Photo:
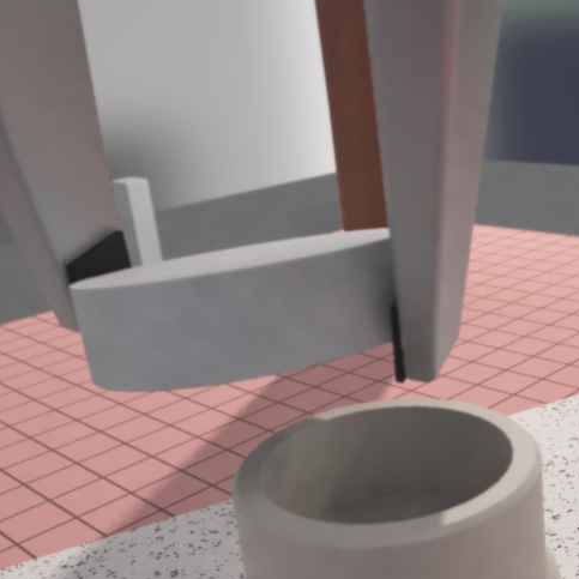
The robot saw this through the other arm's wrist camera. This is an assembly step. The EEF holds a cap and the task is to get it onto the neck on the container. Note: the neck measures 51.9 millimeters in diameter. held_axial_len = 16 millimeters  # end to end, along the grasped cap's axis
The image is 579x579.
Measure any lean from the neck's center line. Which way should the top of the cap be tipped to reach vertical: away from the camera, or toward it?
toward

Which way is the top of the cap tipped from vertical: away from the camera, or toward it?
away

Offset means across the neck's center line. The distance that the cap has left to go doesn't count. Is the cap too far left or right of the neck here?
left

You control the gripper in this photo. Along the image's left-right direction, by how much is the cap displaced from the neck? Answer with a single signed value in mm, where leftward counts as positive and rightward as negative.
+18.7 mm

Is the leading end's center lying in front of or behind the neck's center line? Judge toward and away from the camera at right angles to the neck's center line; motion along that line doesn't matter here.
behind
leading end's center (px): x=261, y=346
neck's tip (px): x=387, y=457
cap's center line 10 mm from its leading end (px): x=250, y=290
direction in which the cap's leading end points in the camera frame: [0.15, 0.97, 0.20]
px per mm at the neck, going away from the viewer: 2.7
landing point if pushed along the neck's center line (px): x=274, y=431
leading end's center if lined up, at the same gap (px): x=377, y=365
